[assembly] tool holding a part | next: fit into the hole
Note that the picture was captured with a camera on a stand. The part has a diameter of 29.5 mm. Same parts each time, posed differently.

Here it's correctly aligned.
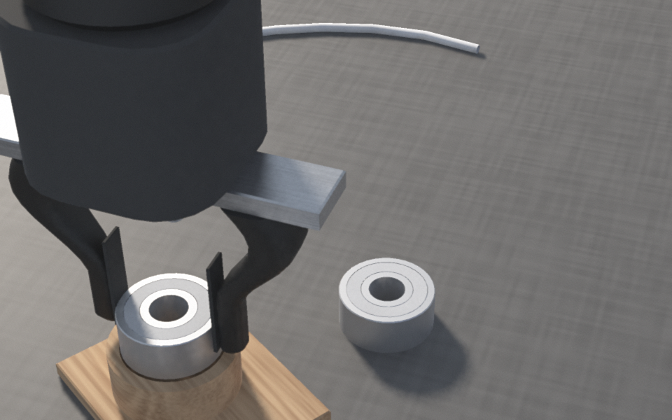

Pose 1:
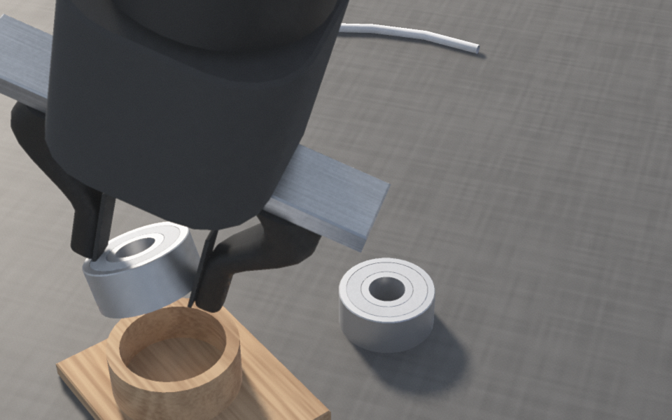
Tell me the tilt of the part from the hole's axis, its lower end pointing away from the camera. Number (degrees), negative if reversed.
-20
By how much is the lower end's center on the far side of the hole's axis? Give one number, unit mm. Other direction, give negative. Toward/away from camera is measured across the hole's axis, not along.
-6.5
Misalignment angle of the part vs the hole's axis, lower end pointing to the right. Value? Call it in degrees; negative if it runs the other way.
14
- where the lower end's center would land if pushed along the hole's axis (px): (161, 361)
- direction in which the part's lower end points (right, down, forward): [0.30, 0.89, 0.35]
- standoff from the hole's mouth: 26.9 mm

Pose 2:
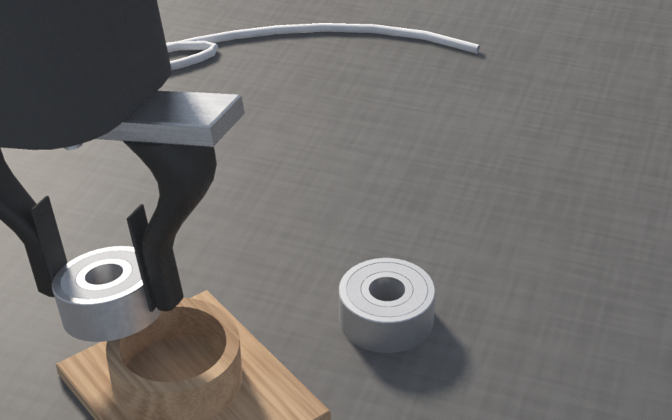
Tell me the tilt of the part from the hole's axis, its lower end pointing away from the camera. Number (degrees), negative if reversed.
-10
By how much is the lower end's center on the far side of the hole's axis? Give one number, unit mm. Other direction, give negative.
12.5
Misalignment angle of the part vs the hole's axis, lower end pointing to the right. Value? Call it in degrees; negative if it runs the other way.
5
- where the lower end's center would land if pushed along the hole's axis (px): (115, 321)
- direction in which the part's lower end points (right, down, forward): [0.13, 0.86, 0.50]
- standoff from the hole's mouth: 4.2 mm

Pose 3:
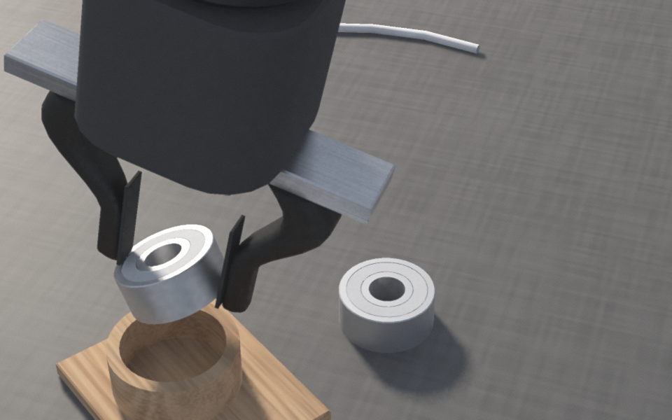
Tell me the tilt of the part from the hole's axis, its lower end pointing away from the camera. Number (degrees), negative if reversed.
-13
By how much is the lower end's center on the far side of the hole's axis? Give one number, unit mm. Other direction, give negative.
5.9
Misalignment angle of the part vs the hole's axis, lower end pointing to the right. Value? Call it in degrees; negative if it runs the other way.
16
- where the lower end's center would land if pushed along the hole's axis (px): (184, 326)
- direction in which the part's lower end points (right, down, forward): [0.32, 0.83, 0.46]
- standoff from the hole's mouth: 13.7 mm

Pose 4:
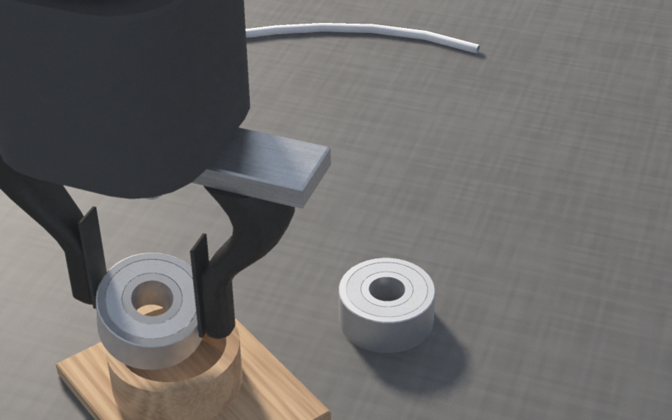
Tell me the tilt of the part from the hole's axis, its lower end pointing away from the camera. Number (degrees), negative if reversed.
17
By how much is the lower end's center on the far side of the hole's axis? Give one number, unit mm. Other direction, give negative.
-2.1
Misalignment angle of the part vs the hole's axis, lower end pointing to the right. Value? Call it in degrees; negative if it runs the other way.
-5
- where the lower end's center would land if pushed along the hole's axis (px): (155, 350)
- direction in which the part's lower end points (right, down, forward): [-0.14, 0.58, 0.80]
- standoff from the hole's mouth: 11.1 mm

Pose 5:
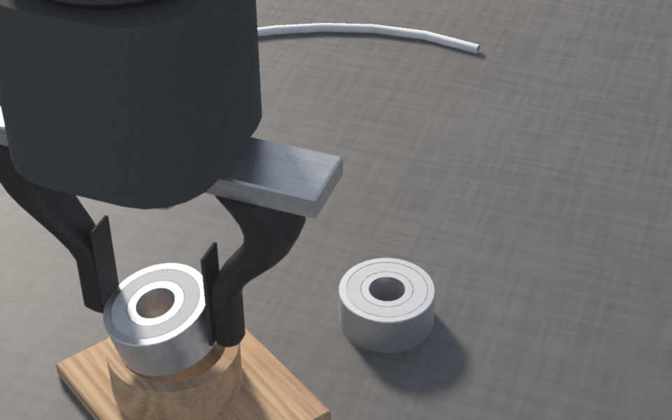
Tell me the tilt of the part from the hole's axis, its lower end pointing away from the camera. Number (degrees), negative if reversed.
2
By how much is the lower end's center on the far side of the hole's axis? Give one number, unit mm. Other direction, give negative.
-5.5
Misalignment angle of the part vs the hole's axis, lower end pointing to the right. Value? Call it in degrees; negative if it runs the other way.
13
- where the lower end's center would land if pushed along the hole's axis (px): (172, 356)
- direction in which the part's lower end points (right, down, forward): [0.21, 0.71, 0.67]
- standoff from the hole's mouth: 9.1 mm

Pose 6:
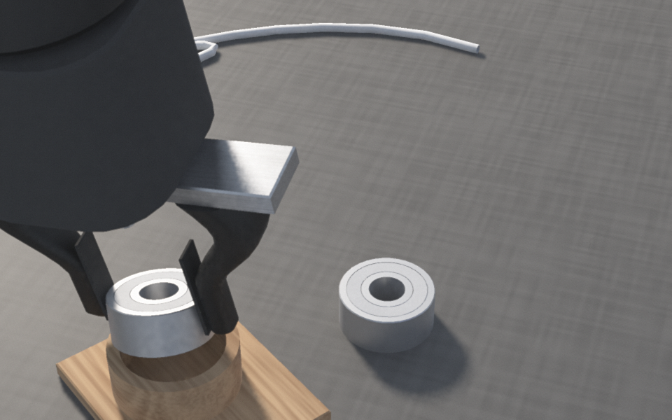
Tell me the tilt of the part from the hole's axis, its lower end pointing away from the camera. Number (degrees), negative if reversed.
-16
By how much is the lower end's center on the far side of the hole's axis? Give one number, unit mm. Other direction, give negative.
0.7
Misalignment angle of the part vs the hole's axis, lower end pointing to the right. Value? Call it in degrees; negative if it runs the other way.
0
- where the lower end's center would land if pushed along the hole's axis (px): (165, 342)
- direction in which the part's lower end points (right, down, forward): [0.06, 0.92, 0.38]
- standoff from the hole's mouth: 4.3 mm

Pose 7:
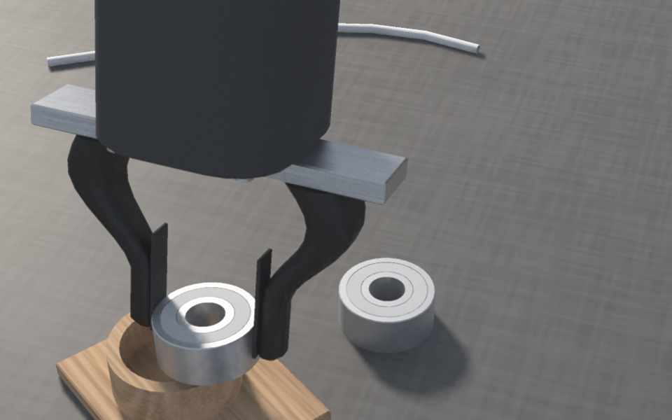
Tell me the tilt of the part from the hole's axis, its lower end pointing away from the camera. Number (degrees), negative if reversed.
-5
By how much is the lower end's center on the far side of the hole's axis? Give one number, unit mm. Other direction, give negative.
-6.2
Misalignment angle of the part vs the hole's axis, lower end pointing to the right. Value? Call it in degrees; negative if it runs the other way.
1
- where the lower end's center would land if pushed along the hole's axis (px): (210, 354)
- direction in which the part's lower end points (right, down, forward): [0.03, 0.83, 0.55]
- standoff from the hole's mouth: 1.5 mm
